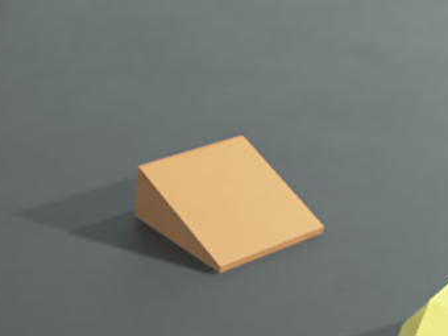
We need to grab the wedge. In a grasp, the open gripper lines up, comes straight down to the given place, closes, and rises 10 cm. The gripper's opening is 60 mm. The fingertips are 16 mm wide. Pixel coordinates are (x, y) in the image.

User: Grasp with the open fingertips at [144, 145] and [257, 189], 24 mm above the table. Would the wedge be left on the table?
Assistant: Yes.
